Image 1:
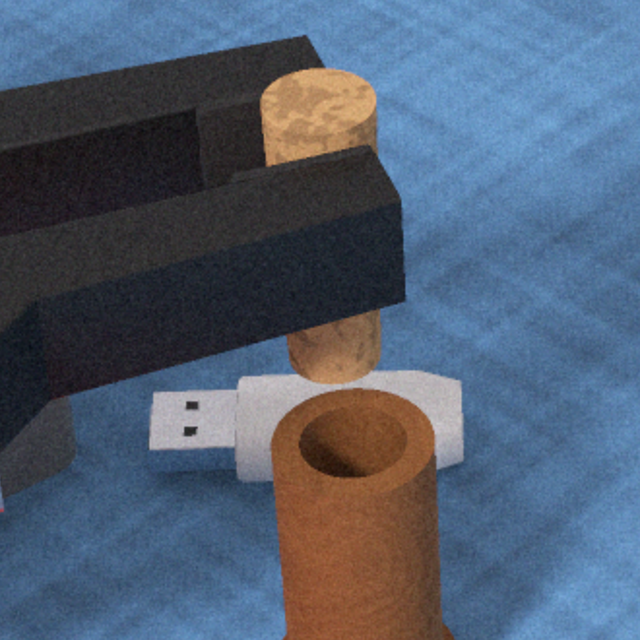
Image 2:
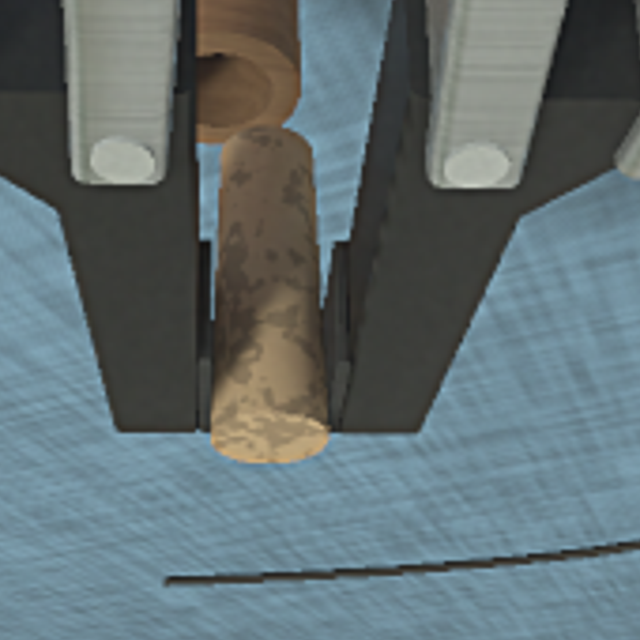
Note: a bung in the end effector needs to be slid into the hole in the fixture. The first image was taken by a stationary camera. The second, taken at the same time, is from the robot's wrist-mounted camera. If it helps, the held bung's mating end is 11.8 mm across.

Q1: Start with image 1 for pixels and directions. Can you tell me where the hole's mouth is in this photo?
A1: (353, 441)
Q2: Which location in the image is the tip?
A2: (335, 354)
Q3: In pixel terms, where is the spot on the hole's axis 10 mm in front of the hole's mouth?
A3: (349, 376)
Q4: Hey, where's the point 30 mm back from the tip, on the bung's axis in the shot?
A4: (321, 144)
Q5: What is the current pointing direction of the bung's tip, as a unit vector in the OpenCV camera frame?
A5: [-0.02, 0.78, 0.63]
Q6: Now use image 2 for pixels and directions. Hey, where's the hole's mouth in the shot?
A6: (219, 91)
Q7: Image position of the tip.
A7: (266, 156)
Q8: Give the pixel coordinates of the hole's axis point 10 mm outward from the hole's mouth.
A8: (219, 163)
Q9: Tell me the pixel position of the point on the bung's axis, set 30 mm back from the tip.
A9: (269, 390)
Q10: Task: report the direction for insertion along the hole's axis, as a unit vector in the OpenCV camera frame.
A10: [0.00, -0.94, 0.34]
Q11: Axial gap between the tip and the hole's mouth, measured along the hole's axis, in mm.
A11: 8.9 mm
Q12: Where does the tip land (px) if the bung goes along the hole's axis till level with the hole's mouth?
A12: (266, 92)
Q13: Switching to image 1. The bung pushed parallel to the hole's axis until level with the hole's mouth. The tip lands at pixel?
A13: (338, 412)
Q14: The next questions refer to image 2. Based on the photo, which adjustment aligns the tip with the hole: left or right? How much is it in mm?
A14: Left, 5.5 mm
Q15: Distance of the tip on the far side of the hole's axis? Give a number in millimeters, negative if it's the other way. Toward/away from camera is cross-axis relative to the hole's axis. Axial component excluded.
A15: +0.2
